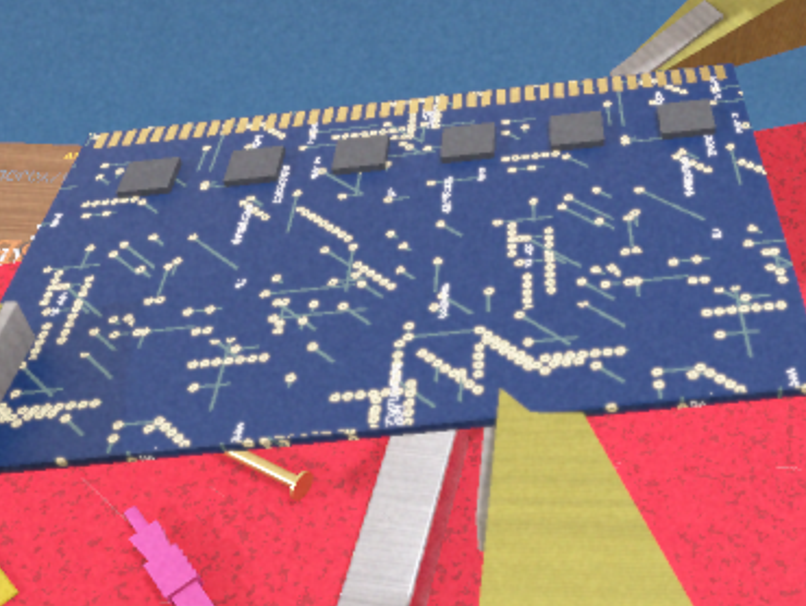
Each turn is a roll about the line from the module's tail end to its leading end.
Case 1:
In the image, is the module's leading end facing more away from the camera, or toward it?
away
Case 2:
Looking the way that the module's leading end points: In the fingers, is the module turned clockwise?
no
